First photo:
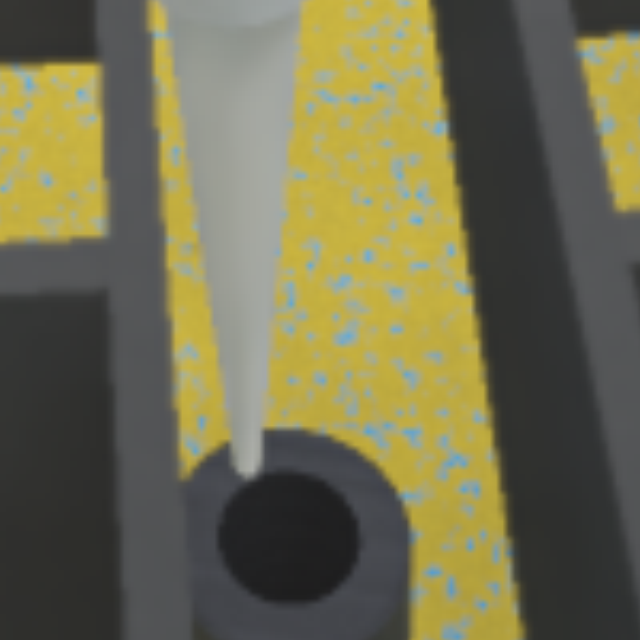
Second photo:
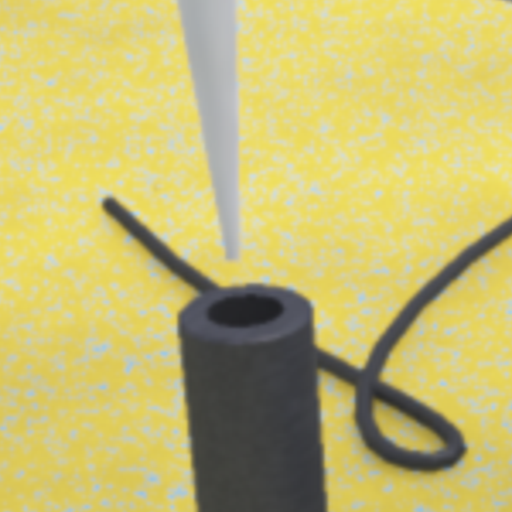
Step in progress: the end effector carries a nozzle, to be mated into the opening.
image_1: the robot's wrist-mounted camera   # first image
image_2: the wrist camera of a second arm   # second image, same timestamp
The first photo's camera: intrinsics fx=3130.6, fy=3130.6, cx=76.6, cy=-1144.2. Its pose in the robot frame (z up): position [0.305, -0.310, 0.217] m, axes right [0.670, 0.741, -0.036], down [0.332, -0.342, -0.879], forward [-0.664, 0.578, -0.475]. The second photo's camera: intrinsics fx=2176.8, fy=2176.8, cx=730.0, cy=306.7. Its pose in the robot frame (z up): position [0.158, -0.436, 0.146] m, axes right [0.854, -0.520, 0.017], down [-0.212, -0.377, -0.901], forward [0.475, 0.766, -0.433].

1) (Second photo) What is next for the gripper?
Shift the nozzle 1 mm right and 2 mm away from the camera. Then guide it straight in.
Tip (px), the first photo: (247, 463)
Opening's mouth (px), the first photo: (289, 537)
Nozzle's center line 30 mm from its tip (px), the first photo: (235, 98)
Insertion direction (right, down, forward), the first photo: [0.04, 0.88, 0.48]
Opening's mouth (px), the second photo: (245, 310)
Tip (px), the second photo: (233, 258)
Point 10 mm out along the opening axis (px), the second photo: (237, 225)
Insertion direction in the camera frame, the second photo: [-0.02, 0.90, 0.43]
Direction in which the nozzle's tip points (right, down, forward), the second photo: [-0.01, 0.90, 0.44]
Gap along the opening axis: 7 mm
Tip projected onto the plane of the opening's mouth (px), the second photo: (238, 320)
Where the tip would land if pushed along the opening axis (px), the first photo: (248, 542)
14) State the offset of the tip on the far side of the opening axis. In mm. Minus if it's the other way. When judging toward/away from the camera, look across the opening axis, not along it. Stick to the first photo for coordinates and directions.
0
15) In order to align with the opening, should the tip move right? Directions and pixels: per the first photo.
Yes
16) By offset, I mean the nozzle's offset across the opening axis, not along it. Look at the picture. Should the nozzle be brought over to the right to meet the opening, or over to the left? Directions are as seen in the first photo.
right
